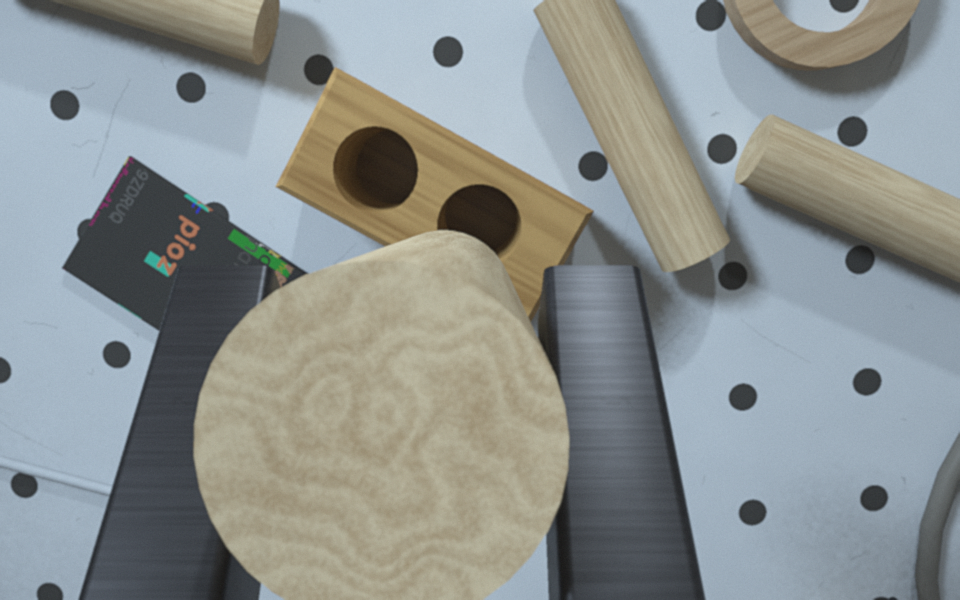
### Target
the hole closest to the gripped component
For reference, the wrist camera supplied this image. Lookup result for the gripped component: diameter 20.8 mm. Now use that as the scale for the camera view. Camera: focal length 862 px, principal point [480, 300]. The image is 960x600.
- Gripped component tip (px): [443, 300]
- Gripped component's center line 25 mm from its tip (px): [434, 321]
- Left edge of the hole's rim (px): [436, 226]
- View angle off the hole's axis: 5°
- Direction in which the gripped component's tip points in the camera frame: [0.00, -0.10, 0.99]
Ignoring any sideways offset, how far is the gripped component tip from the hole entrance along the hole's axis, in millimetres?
Hard to tell from nearly end-on: roughly 82 to 105 mm. A side view would settle it.
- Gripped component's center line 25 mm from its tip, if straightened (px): [431, 335]
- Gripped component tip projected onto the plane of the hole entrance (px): [463, 239]
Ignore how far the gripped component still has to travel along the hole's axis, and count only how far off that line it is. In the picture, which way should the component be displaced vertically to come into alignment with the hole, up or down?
Up
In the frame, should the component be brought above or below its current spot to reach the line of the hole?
Above
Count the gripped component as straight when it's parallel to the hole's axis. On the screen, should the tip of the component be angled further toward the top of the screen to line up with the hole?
Yes
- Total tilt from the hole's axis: 4°
